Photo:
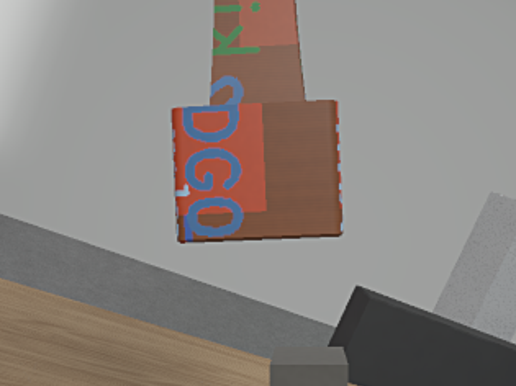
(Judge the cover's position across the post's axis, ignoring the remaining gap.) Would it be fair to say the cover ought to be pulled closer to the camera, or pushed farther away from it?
pulled

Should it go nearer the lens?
Yes

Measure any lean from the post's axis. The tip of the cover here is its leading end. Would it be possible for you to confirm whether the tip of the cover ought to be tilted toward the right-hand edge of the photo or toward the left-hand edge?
It ought to be tilted toward the left-hand edge.

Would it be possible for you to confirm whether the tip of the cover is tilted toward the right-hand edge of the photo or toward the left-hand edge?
It is tilted toward the right-hand edge.

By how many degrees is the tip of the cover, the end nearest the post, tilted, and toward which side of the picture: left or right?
2° to the right

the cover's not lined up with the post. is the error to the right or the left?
to the left
